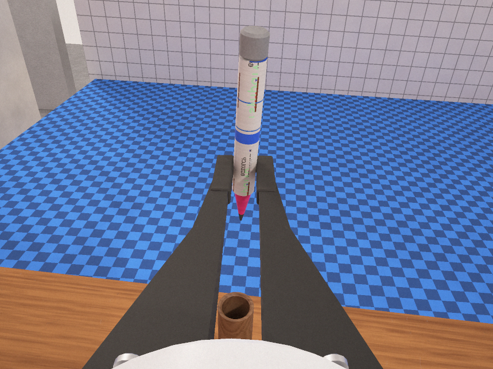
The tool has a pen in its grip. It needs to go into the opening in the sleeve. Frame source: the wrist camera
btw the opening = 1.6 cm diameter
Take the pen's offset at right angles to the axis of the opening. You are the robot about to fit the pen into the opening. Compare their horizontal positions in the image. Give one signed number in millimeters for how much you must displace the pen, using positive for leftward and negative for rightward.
+1.5 mm

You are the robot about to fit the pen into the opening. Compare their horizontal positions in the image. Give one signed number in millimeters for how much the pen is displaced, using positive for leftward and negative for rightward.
-1.5 mm

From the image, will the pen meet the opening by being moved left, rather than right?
Yes

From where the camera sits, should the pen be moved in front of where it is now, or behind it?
in front

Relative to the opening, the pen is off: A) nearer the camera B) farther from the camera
B

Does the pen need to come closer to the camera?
Yes.

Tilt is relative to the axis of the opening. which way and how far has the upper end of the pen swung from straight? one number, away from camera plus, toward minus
-8°

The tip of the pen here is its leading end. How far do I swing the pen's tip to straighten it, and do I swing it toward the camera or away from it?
8°, toward the camera

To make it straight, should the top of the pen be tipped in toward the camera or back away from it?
It should be tipped 8 degrees back away from the camera.

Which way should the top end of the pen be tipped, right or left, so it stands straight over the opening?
It should be tipped left.

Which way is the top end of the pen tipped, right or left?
It's tipped right.
